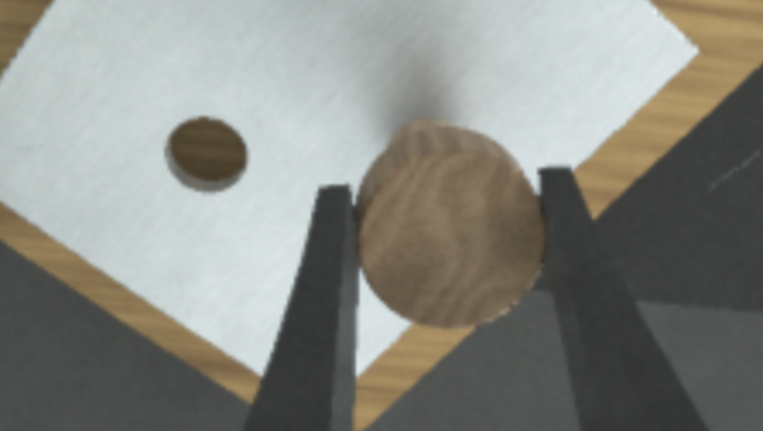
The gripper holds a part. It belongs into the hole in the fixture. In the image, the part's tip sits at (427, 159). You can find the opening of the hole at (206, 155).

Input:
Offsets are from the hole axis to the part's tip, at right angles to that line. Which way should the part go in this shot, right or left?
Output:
It should go left.
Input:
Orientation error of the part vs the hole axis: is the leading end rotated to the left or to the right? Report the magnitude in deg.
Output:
Left, 1 deg
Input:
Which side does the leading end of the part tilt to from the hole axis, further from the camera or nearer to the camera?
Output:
Further
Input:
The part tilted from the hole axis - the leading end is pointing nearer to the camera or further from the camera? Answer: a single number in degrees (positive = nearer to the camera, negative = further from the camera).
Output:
-12
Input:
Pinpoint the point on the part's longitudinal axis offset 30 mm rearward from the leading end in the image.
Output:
(447, 223)
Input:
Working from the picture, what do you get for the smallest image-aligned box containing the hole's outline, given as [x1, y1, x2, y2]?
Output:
[164, 116, 248, 192]
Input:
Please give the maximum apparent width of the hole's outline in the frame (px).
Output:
84 px
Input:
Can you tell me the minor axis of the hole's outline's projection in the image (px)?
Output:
75 px
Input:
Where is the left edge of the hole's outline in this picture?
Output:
(164, 150)
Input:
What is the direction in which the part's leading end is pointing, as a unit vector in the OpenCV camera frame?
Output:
[-0.13, -0.36, 0.92]
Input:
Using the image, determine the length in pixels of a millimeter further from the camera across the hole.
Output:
5.8
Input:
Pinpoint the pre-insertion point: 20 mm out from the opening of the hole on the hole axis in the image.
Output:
(184, 221)
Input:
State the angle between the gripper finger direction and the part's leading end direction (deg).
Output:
12 deg
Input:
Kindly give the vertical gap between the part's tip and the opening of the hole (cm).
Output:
0.24 cm
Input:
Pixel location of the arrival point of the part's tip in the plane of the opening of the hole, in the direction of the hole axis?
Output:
(426, 152)
